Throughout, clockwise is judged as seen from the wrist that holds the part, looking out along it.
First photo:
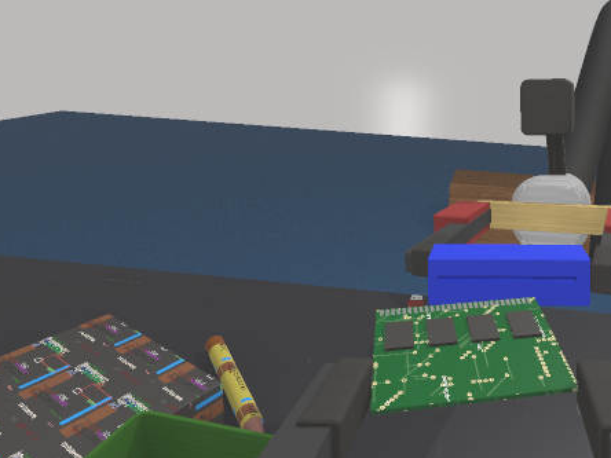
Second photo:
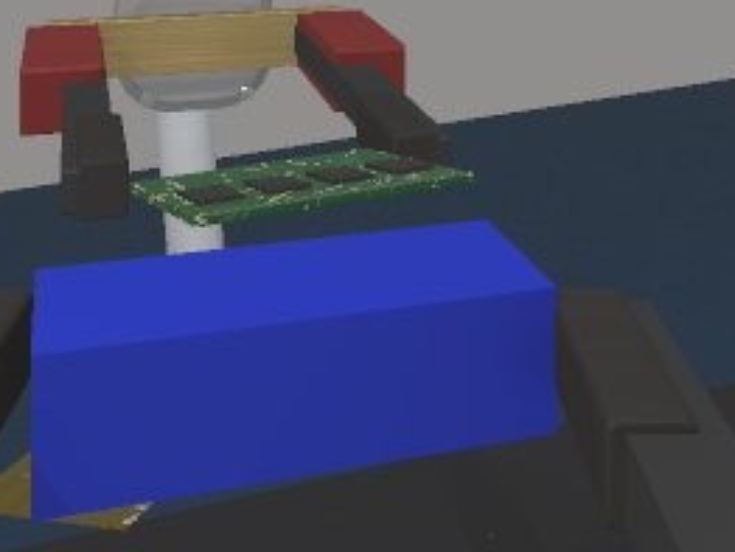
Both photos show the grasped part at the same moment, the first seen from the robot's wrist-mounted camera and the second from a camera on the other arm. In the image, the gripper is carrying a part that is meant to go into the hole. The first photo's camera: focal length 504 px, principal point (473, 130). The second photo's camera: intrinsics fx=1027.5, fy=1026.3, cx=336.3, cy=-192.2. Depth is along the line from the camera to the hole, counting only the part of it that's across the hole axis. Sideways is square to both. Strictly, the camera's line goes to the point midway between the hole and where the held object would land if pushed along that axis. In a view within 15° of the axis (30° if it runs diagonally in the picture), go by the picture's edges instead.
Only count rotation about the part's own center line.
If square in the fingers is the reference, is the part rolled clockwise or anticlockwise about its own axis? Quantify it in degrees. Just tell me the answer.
Clockwise, 1.1 deg
